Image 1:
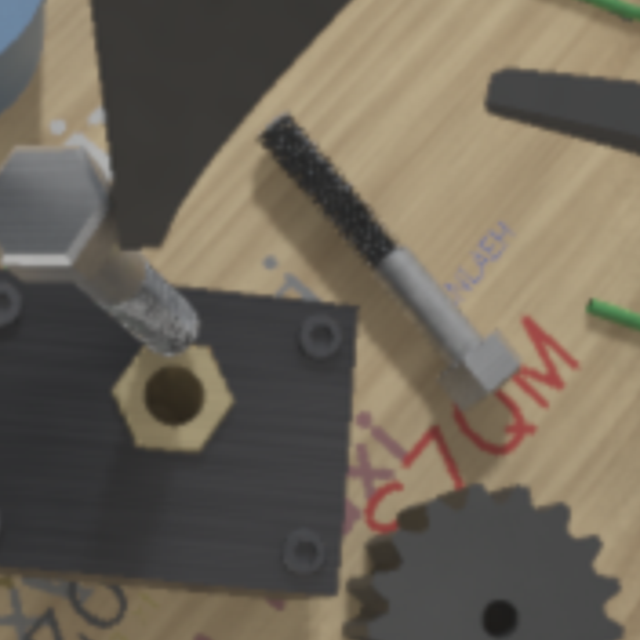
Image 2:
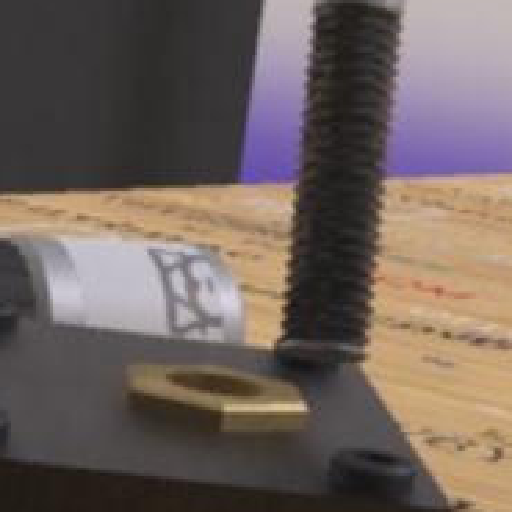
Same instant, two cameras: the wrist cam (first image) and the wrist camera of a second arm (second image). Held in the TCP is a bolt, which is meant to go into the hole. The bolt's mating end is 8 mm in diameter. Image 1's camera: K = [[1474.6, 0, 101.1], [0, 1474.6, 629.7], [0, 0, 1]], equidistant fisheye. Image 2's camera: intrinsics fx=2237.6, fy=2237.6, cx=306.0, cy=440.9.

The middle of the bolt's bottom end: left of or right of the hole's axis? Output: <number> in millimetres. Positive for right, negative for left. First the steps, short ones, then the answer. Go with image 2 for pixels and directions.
Tip at (322, 355), hole at (216, 384)
Gap along the axis ≈ 3.2 mm
Pushed straight in, it lands at (317, 392)
Its miss has a component of 100.8 px right
Scale that way ≈ 12.06 px/mm
Offset = 100.8 / 12.06 = 8.4 mm
So: 8.4
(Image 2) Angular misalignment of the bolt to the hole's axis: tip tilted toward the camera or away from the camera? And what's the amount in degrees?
Toward, 19 degrees
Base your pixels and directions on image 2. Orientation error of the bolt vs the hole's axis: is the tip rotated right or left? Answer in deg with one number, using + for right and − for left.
2
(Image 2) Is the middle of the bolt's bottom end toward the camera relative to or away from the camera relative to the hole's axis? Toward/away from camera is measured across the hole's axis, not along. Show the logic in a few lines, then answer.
Tip at (322, 355), hole at (216, 384)
Gap along the axis ≈ 3.2 mm
Pushed straight in, it lands at (317, 392)
Its miss has a component of 6.0 px away from the camera
Scale that way ≈ 2.36 px/mm
Offset = 6.0 / 2.36 = 2.5 mm
So: Away
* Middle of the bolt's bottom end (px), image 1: (171, 328)
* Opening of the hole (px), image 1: (174, 395)
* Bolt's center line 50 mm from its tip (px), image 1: (60, 222)
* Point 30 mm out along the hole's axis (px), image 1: (201, 356)
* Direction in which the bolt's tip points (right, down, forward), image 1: [0.27, 0.03, 0.96]
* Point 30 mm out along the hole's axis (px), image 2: (268, 17)
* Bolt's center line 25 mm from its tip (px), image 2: (353, 64)
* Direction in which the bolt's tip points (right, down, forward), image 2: [-0.10, 0.99, -0.11]
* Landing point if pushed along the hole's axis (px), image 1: (168, 333)
